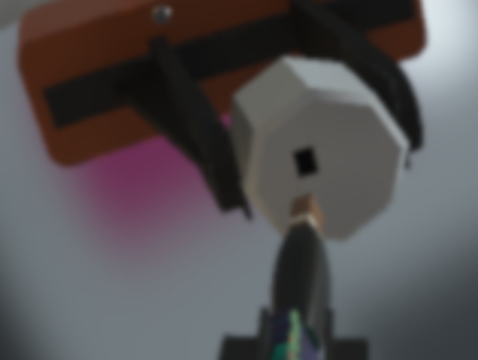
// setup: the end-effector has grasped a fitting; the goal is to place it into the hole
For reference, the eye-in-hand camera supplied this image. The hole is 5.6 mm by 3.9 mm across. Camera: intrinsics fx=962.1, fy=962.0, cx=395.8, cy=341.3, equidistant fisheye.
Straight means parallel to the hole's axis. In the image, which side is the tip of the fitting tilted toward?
Right
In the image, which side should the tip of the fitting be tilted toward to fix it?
Left
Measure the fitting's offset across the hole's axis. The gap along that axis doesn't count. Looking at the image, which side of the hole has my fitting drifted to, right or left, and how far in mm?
Left, 4.4 mm
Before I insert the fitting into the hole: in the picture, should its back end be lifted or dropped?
Lifted
